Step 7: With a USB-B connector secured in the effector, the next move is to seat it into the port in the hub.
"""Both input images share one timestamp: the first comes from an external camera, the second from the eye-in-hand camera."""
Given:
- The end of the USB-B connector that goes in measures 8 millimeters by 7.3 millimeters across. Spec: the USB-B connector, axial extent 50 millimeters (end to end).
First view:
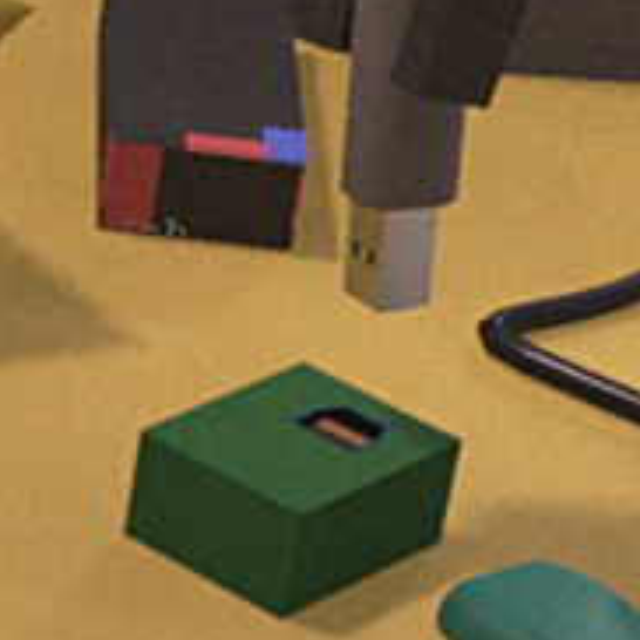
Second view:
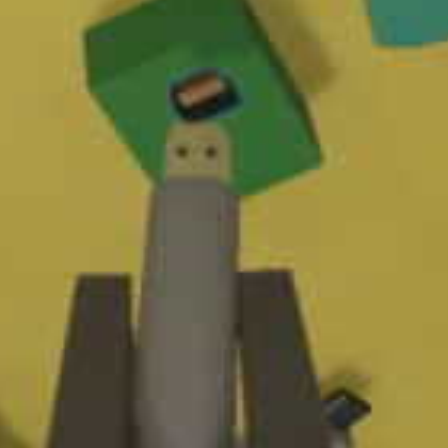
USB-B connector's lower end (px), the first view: (388, 300)
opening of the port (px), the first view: (344, 426)
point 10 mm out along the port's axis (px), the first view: (360, 347)
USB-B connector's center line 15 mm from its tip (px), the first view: (400, 169)
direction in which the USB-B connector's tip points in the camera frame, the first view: [-0.03, 0.92, 0.40]
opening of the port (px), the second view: (202, 95)
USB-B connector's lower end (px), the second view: (198, 143)
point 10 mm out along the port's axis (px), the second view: (212, 143)
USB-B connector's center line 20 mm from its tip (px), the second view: (192, 260)
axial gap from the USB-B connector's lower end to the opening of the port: 14.4 mm
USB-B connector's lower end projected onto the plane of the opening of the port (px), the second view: (185, 74)
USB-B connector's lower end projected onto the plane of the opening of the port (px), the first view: (365, 414)

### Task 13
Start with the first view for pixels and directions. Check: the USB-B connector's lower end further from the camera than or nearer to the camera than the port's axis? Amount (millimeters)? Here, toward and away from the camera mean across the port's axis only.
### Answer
4.1 mm further

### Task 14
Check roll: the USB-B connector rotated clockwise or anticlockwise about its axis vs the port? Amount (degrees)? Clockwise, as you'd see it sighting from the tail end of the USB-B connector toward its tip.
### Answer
25.0° clockwise

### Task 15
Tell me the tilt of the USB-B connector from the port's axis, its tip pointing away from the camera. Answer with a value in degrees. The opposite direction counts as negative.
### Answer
-7.2

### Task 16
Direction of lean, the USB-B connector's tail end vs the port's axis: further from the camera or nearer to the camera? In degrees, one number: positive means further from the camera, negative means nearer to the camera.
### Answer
+7.2

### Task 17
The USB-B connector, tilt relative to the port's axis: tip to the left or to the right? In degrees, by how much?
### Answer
5.8° right

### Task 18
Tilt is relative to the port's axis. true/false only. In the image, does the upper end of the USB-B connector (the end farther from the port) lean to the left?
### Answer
true
